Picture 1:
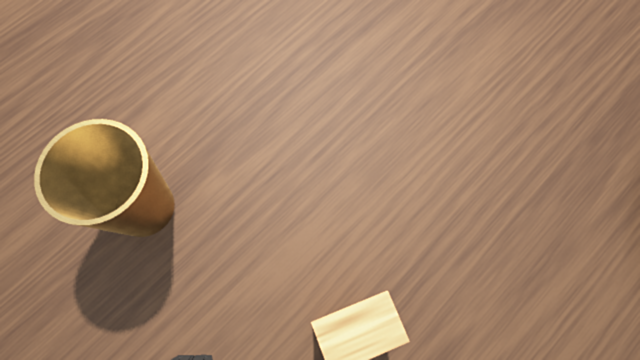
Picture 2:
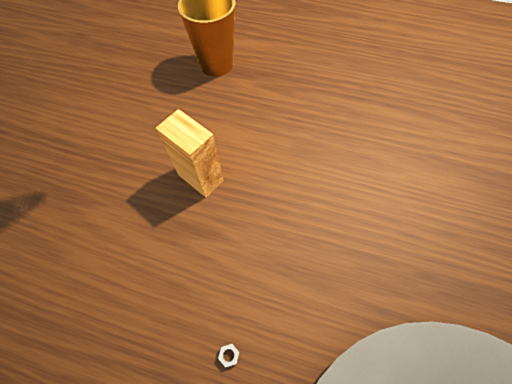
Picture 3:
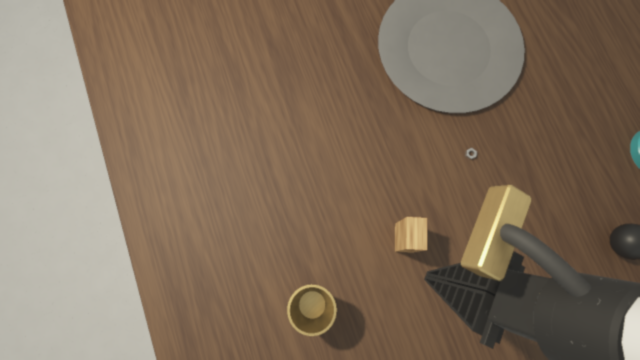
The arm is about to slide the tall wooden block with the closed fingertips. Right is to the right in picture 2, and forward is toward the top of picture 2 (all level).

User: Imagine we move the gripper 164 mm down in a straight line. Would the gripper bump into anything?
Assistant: No.
